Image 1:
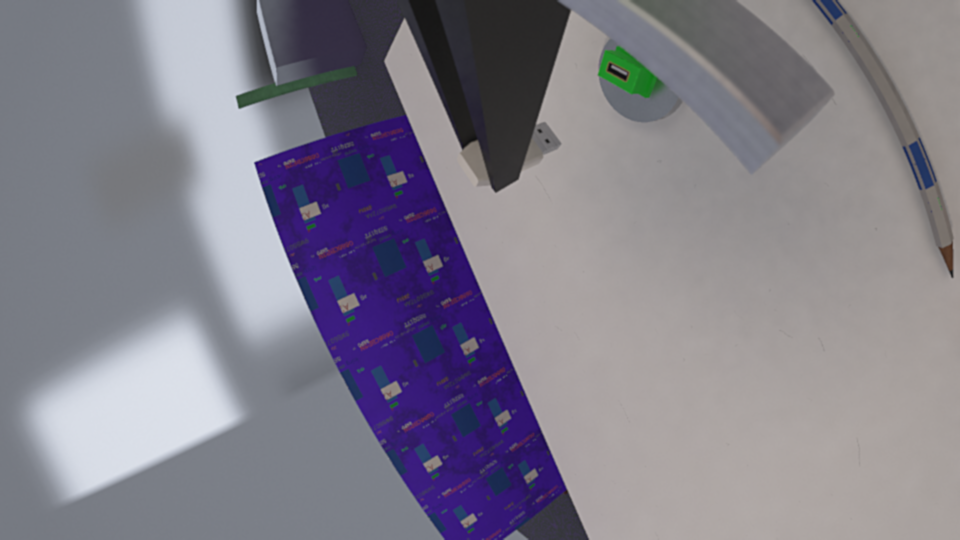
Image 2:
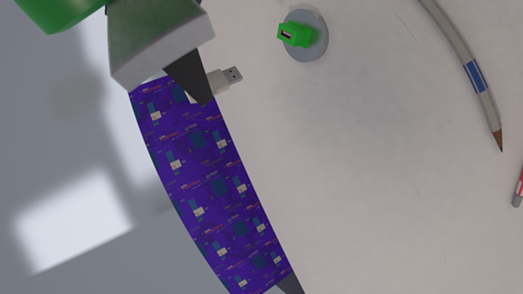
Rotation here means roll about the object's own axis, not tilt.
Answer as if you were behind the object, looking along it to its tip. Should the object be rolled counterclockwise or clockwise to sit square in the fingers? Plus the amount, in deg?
11 degrees counterclockwise
